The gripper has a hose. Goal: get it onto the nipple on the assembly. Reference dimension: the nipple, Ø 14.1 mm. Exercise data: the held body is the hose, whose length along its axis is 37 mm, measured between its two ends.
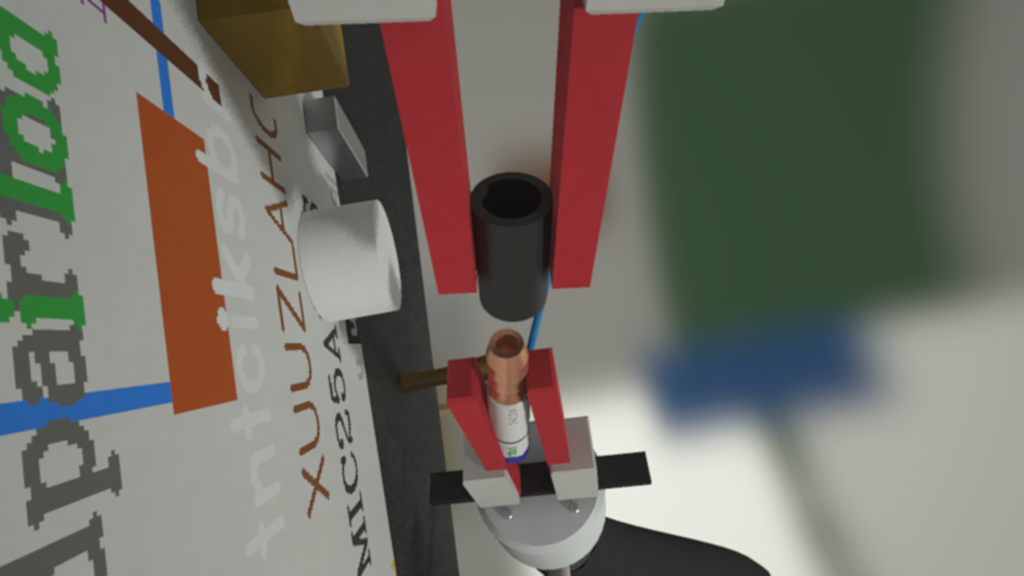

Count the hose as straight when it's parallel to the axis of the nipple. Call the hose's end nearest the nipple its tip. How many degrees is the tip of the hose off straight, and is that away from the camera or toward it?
2°, toward the camera

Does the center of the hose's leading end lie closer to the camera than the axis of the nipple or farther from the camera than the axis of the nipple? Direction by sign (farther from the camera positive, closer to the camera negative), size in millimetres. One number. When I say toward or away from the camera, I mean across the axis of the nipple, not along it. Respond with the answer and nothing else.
5.0

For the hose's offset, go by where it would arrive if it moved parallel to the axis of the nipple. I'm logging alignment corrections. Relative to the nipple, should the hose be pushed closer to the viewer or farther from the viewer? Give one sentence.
It should be pushed closer to the viewer.

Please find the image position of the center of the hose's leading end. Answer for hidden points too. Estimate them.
(513, 295)

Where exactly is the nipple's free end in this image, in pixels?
(506, 343)

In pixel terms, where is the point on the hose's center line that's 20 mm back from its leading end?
(512, 247)

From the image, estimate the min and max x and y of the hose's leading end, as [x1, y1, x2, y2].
[479, 269, 547, 322]

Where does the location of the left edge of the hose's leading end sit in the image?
(479, 296)

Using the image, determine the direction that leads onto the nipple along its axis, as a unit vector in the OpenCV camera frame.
[0.01, 0.61, 0.79]

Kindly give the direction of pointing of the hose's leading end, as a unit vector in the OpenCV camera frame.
[0.01, 0.64, 0.77]

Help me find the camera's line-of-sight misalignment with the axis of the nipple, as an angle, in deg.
32

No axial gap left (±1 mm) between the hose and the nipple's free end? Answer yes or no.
No

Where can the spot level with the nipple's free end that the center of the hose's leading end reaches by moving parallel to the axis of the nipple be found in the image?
(513, 329)
